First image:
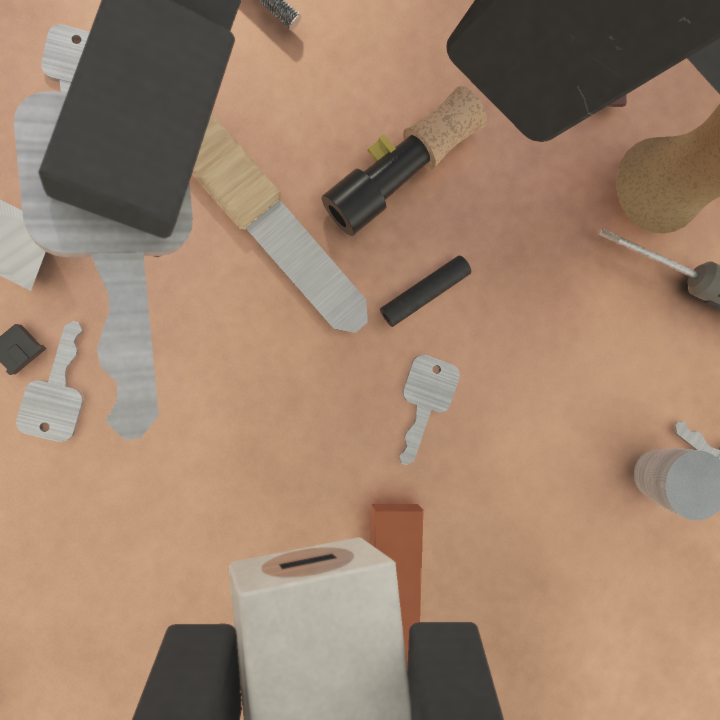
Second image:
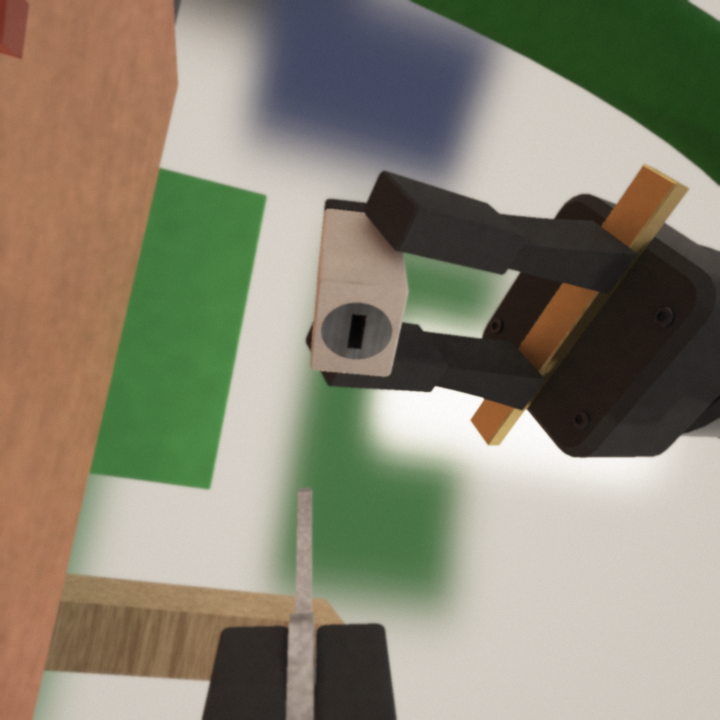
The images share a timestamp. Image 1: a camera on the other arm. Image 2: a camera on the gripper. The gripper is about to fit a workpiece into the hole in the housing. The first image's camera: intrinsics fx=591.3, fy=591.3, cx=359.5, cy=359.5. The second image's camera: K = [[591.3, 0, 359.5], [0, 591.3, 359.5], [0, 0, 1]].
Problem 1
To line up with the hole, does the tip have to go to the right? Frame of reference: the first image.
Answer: Yes
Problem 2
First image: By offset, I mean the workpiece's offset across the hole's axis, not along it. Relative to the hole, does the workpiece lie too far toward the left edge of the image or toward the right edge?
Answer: It lies too far toward the left edge.
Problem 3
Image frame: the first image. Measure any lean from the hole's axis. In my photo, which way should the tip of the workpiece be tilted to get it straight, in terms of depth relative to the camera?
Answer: Toward the camera
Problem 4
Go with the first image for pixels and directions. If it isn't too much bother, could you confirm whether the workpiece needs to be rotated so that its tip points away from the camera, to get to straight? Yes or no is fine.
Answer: No
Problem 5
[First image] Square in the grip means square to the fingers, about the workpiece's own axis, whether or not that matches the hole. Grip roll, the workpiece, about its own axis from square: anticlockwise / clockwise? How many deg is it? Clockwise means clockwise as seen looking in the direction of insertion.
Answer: 0 degrees
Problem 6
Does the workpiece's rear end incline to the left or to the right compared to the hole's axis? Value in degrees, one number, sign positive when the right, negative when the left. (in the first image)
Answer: 0
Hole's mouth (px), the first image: (308, 561)
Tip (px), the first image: (132, 438)
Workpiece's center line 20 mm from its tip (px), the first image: (120, 304)
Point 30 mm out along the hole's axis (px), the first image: (286, 360)
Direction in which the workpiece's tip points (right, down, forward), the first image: [0.09, 1.00, 0.01]
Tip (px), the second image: (305, 491)
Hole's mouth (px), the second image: (356, 331)
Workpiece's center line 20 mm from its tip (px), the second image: (304, 591)
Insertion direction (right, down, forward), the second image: [-0.01, -0.64, 0.77]
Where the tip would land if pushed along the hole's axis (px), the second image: (311, 412)
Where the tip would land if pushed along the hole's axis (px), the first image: (145, 580)
